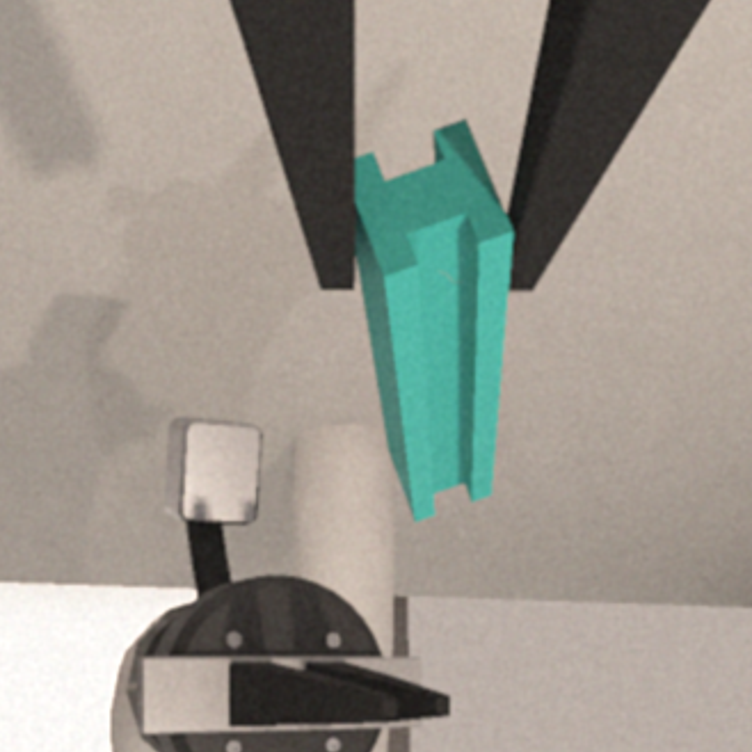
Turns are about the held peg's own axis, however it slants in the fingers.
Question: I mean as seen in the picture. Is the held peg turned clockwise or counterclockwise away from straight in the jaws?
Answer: counterclockwise
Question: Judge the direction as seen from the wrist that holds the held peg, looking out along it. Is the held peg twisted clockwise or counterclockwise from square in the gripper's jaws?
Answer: counterclockwise
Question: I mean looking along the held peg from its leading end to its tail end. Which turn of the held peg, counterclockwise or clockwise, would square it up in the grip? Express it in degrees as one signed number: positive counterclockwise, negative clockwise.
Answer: 19
